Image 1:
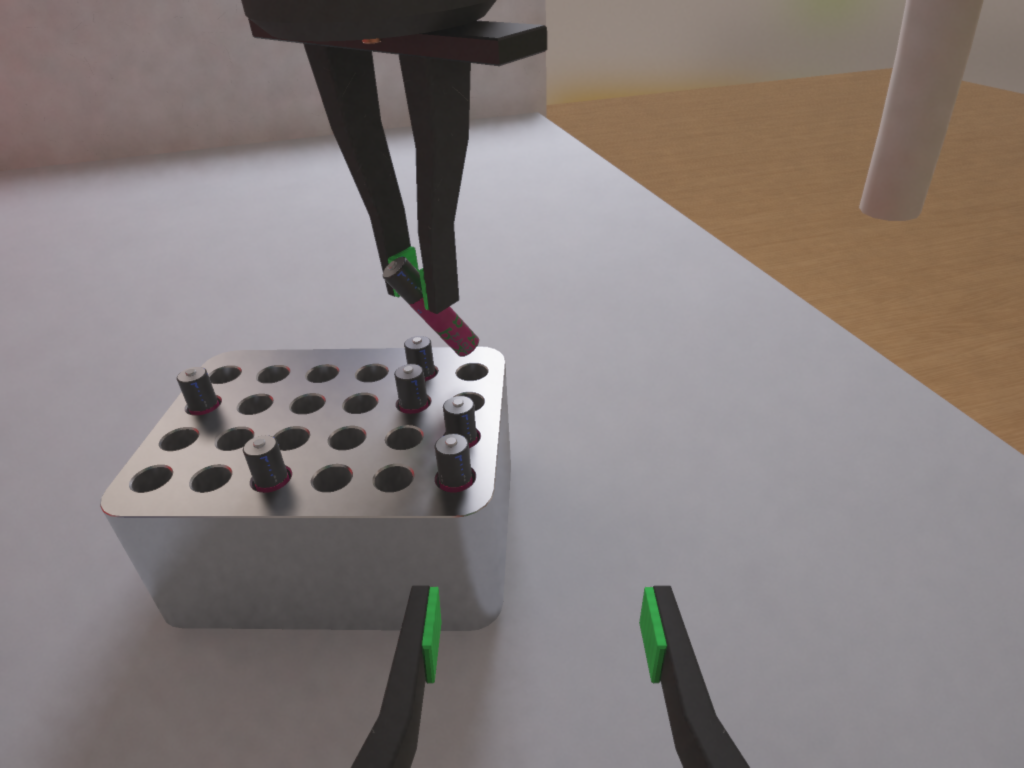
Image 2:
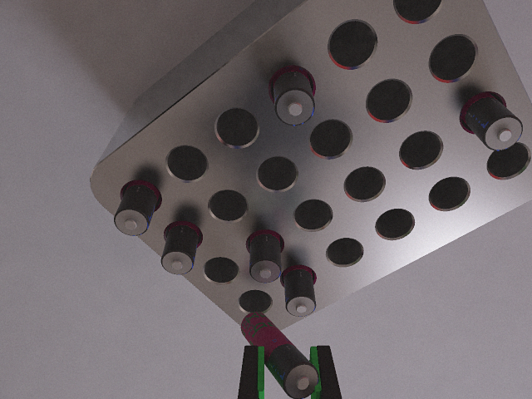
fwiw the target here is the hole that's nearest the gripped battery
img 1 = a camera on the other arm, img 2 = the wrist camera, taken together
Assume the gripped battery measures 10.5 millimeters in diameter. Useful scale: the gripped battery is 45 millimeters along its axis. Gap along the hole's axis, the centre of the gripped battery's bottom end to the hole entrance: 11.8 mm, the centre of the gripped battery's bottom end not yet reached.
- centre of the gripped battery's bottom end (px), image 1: (468, 347)
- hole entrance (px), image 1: (472, 371)
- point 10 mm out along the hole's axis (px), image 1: (470, 350)
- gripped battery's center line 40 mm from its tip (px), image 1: (401, 275)
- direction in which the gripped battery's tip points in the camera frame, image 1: [0.55, 0.59, 0.59]
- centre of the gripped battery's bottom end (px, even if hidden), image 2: (254, 325)
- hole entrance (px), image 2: (255, 302)
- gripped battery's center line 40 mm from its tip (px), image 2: (296, 375)
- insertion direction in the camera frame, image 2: [-0.01, -0.55, 0.84]
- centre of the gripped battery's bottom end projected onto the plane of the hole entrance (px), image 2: (254, 301)
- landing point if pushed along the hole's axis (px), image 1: (471, 372)

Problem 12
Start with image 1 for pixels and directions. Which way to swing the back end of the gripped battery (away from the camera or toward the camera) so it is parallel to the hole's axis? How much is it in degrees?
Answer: away, 6 deg

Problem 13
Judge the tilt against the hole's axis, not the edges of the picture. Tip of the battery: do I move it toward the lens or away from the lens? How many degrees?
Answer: Toward the lens, 6°

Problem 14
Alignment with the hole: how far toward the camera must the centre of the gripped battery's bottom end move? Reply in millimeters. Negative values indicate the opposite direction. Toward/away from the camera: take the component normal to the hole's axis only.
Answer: -1

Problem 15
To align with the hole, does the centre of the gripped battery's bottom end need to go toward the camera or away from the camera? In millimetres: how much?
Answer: away, 1 mm

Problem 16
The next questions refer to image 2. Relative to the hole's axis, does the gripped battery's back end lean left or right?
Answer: right

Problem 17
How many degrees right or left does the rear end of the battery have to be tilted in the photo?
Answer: 17° left.
